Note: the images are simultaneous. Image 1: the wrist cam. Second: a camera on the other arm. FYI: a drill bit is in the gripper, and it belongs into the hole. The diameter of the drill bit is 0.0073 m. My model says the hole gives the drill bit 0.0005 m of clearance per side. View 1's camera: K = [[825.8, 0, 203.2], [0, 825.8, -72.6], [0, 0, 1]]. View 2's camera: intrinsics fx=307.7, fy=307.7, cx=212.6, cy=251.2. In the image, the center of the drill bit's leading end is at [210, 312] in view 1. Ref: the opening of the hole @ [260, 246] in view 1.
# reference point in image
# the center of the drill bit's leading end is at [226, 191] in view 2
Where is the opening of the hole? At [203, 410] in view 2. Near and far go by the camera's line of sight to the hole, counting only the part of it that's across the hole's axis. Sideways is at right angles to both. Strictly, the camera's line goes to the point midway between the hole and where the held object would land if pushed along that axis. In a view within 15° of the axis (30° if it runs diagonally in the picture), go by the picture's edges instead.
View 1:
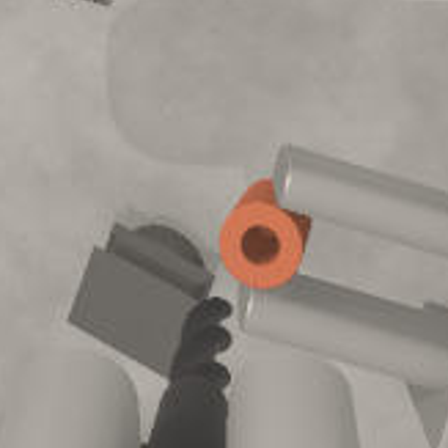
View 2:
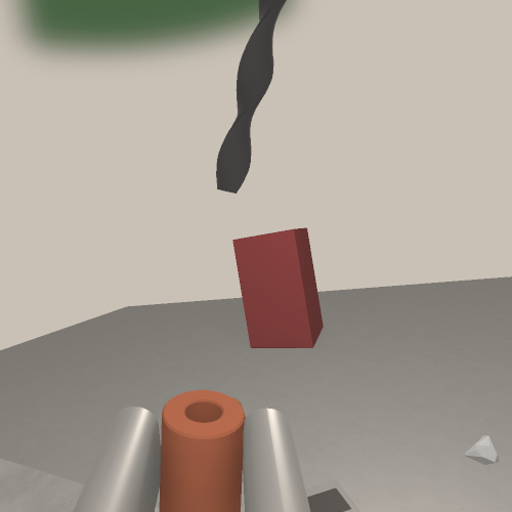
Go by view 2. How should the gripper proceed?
Tilt the drill bit's tail end 12° left and 7° farther from the camera, pivoting on its leading end. Move the drill bit 3 mm left and 2 mm closer to the camera. Then slide it straight in.
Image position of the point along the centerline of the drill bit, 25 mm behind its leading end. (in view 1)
[203, 353]
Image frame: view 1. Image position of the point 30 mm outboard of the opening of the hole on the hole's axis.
[236, 295]
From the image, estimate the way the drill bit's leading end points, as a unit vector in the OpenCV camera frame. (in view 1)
[0.04, 0.24, 0.97]
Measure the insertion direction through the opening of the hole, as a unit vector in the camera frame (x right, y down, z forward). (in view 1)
[0.21, 0.08, 0.97]
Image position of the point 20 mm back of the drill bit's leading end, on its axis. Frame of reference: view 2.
[249, 96]
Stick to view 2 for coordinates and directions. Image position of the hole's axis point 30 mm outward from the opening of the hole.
[208, 277]
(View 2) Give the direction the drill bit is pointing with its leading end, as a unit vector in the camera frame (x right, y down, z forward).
[-0.23, 0.96, 0.17]
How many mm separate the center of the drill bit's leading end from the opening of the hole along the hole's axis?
49 mm
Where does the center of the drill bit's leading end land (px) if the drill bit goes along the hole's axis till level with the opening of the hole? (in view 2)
[218, 406]
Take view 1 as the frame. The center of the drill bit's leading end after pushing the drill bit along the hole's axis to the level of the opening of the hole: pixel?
[255, 228]
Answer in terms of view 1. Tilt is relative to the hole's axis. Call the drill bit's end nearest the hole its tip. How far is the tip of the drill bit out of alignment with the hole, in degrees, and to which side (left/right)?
4 degrees, left
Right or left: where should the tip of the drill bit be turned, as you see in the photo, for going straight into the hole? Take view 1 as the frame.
right
